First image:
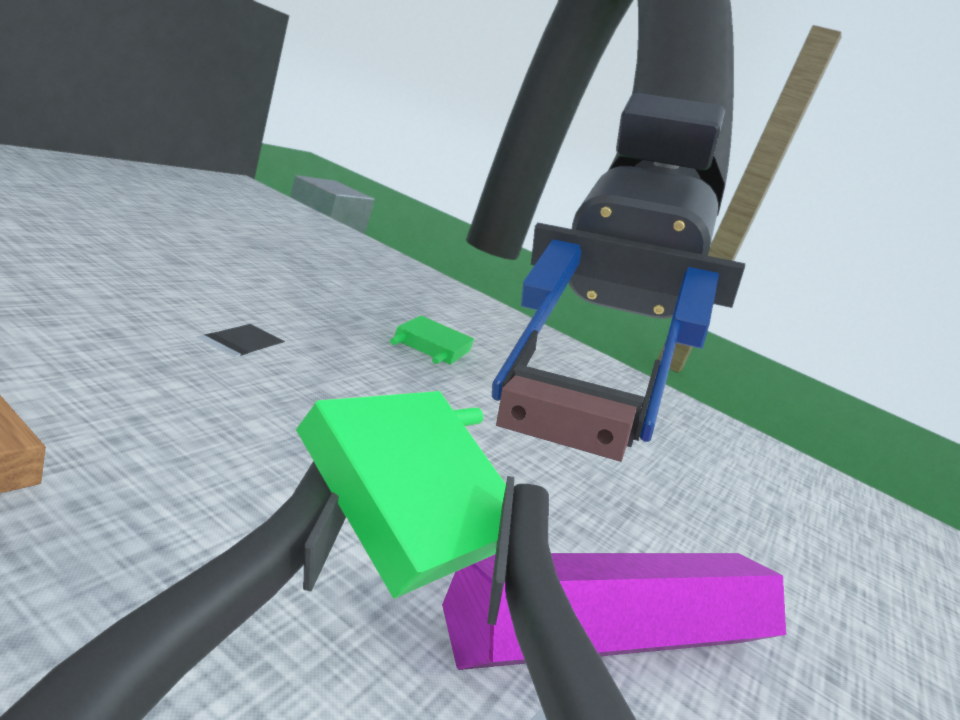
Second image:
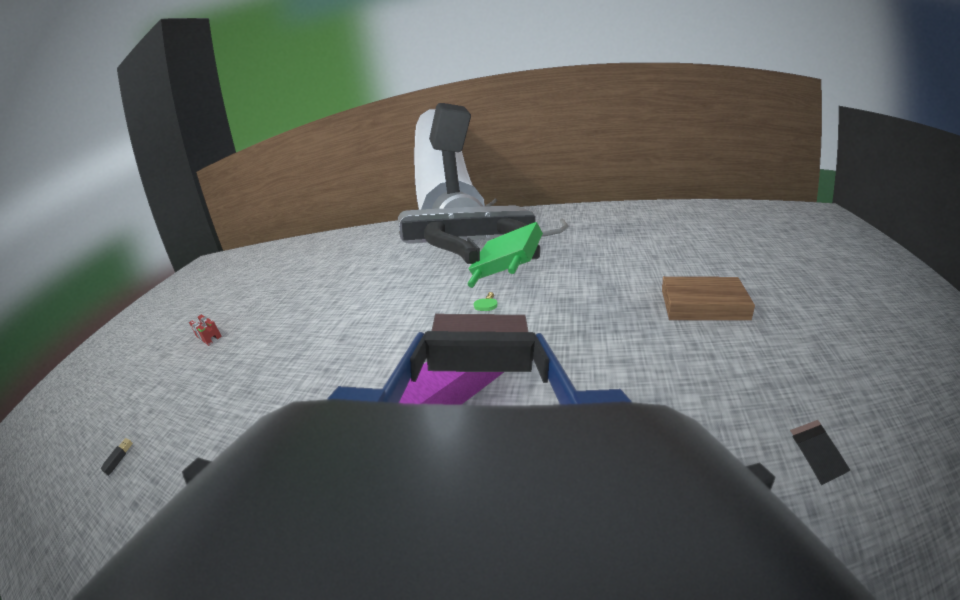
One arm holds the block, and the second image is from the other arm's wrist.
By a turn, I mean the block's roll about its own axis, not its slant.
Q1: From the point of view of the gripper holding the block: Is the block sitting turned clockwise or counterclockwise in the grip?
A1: clockwise

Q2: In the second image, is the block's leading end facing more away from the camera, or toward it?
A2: toward

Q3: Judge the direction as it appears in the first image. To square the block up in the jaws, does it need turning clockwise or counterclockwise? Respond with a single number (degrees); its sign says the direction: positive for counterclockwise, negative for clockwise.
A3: 36
